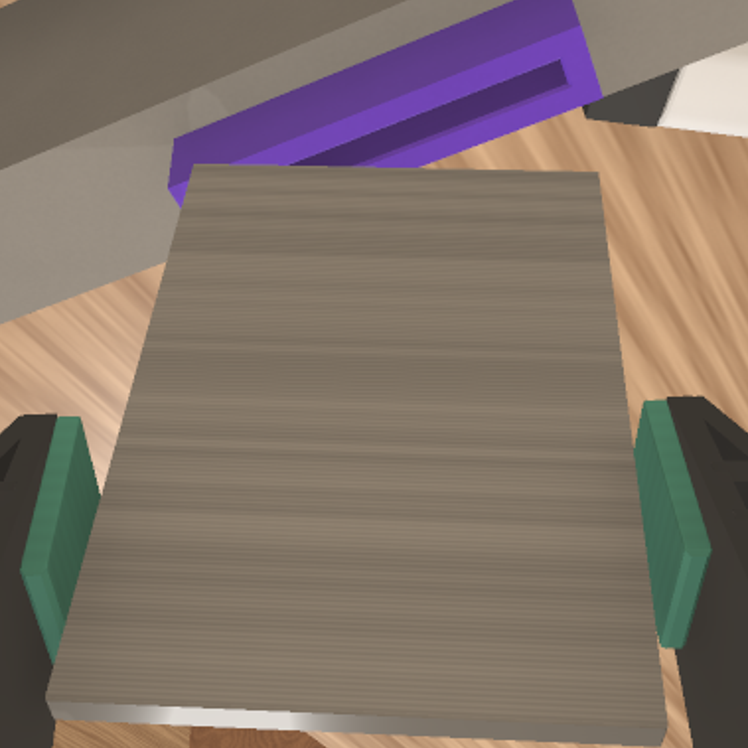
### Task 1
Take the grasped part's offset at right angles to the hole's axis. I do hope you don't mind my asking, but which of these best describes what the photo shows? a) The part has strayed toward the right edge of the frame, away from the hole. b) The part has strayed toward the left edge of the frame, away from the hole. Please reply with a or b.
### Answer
a
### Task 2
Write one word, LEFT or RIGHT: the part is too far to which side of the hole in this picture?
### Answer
RIGHT
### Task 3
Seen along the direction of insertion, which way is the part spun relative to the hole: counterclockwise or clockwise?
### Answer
It's spun clockwise.
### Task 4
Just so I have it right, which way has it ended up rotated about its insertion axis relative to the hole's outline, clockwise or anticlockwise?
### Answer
Clockwise
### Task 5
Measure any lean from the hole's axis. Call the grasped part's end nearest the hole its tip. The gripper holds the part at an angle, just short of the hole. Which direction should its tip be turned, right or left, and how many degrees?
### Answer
Left, 6 degrees
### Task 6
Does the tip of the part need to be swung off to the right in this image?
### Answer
No.
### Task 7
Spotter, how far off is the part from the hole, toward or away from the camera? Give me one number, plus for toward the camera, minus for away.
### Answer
+2 mm
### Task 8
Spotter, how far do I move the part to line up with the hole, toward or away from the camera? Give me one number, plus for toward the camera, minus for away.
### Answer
-2 mm
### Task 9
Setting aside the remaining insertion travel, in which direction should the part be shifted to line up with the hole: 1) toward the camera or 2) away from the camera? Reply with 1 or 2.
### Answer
2
